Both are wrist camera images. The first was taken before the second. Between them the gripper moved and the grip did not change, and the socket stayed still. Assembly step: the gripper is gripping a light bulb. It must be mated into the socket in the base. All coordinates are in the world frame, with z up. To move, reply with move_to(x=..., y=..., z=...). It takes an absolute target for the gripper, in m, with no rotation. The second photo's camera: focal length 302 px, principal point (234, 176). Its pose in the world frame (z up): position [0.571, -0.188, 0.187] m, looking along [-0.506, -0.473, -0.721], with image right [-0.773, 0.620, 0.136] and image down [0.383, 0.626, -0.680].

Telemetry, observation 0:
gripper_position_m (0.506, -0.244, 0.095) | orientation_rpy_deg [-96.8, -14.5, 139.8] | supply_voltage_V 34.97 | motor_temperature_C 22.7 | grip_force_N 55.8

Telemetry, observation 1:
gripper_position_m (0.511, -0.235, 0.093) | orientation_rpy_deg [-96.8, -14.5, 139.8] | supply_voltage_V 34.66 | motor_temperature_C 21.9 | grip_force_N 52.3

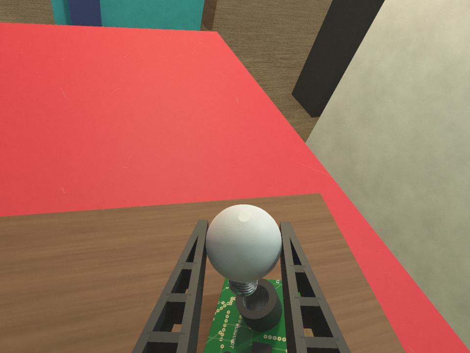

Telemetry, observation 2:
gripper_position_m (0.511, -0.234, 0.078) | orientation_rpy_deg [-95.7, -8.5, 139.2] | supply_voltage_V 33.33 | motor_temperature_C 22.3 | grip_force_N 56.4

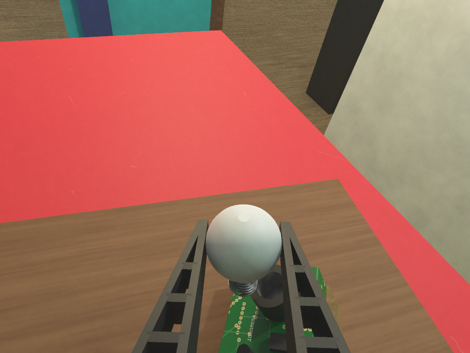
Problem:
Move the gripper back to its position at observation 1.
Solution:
move_to(x=0.511, y=-0.235, z=0.093)
